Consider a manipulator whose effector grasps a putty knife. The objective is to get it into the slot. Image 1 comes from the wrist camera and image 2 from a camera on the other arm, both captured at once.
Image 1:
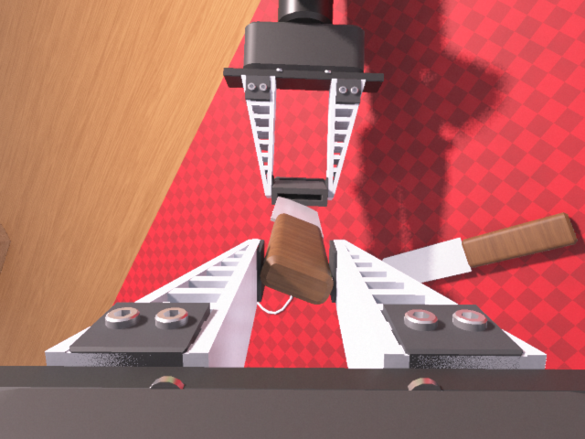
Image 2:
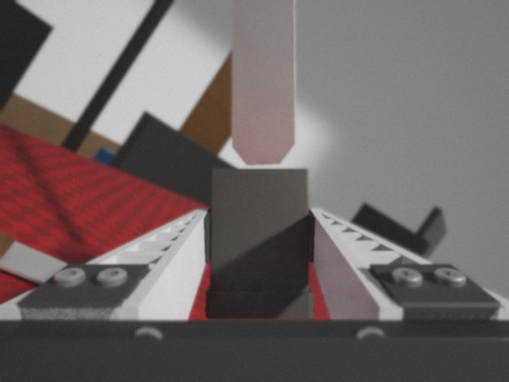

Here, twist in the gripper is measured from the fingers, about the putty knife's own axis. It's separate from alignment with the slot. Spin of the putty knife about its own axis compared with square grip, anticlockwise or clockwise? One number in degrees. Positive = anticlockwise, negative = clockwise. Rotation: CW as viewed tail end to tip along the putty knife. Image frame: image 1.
-21.3
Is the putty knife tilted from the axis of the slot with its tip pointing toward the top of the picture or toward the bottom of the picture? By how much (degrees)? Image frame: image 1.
0.0 degrees
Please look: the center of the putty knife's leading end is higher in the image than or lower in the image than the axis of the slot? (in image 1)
Lower
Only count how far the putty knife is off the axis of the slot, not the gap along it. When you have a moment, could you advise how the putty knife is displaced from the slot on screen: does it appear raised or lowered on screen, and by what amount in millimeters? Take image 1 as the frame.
Lowered, 3.8 mm
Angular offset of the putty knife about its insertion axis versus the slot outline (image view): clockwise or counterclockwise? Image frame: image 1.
clockwise
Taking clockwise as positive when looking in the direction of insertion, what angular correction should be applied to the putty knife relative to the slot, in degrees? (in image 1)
-19.8°
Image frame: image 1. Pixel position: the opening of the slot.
(299, 197)
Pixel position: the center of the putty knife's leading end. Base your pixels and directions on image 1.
(297, 203)
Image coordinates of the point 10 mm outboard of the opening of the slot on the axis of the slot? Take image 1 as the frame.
(299, 199)
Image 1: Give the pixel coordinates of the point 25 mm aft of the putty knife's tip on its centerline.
(297, 210)
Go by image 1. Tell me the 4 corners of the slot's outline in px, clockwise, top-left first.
(277, 193), (321, 195), (321, 200), (277, 199)
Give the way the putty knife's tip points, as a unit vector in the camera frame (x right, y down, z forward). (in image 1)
[0.00, -0.20, 0.98]
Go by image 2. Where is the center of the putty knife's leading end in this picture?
(262, 164)
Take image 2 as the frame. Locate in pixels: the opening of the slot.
(259, 170)
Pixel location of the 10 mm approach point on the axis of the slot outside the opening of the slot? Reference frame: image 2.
(259, 145)
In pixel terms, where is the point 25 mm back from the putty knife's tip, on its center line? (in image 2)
(262, 104)
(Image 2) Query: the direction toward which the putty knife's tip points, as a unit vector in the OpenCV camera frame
[0.00, 1.00, -0.06]
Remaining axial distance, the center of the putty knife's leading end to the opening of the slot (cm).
0.27 cm
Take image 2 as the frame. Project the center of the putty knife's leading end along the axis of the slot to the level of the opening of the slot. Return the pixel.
(262, 171)
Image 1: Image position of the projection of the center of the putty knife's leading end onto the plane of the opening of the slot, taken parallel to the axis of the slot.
(297, 202)
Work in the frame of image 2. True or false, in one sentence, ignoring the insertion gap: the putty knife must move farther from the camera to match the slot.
False, it must not move farther from the camera.
